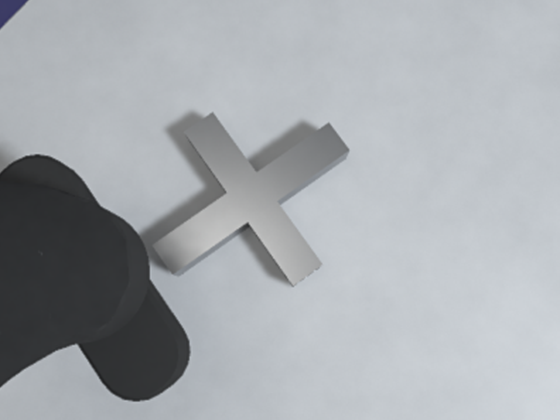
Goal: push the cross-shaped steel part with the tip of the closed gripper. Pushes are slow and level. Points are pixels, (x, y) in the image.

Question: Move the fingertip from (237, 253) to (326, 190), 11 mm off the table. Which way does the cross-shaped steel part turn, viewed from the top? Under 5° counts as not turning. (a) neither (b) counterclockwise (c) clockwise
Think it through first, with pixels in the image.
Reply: In the image, it goes mostly right.
The center of mass is at (253, 200).
The push's line passes below the center of mass.
Pushing right, below the center of mass, turns it counterclockwise.
Answer: b
